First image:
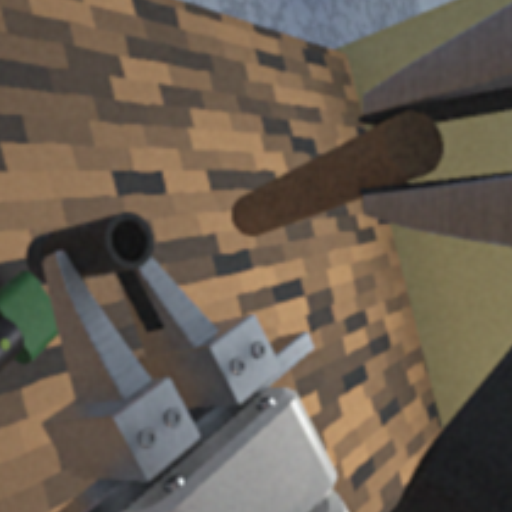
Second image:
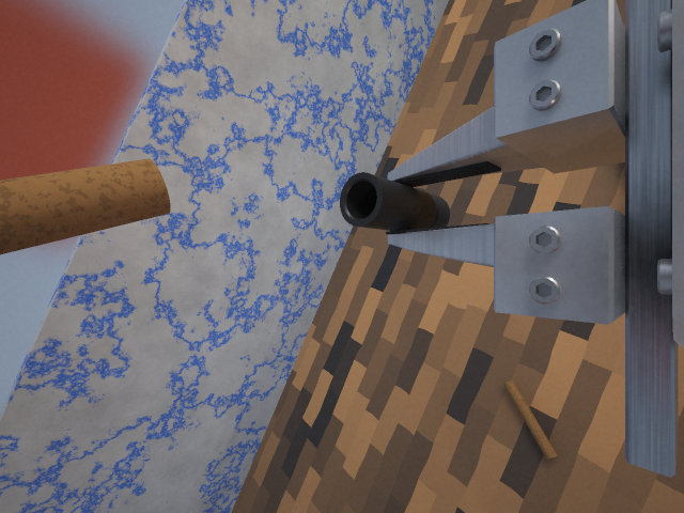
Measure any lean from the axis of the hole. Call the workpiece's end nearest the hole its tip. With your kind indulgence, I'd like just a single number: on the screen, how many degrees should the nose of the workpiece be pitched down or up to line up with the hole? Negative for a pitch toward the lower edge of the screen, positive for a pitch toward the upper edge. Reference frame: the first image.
+4°

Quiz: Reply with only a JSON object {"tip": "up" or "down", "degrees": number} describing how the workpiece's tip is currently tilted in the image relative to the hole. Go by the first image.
{"tip": "down", "degrees": 4}

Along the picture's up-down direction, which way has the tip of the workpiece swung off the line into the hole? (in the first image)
Downward

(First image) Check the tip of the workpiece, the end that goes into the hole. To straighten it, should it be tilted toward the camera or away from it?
Toward the camera

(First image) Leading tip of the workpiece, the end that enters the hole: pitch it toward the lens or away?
Toward the lens

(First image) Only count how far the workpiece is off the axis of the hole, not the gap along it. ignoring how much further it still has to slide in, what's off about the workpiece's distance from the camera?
it's too close
